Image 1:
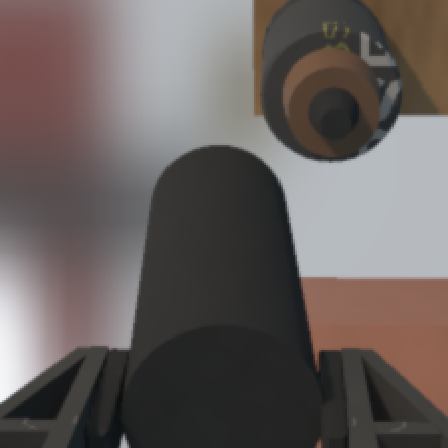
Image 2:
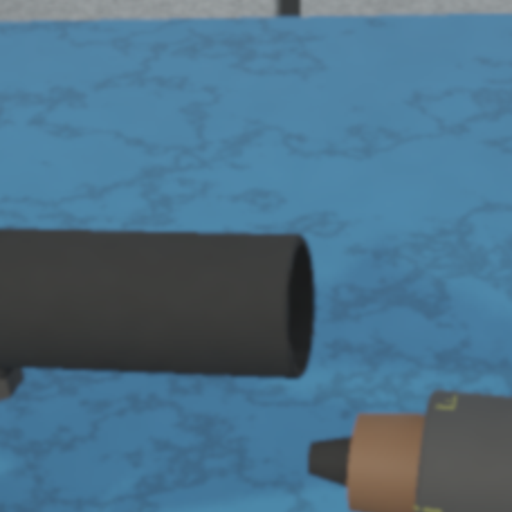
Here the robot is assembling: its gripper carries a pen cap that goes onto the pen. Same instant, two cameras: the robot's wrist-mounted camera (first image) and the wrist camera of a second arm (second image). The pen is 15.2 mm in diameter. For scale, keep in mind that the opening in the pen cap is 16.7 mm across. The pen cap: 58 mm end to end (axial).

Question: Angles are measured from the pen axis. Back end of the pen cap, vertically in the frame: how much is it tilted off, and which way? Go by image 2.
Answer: 3°, down
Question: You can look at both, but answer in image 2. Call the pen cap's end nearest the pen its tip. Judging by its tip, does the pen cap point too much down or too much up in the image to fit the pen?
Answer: up
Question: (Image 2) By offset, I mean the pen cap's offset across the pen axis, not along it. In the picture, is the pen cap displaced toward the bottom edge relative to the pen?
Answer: No
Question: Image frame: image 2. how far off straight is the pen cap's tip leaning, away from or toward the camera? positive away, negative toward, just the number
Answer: -2°
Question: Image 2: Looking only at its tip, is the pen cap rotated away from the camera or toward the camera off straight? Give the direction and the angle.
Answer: Toward the camera, 2°
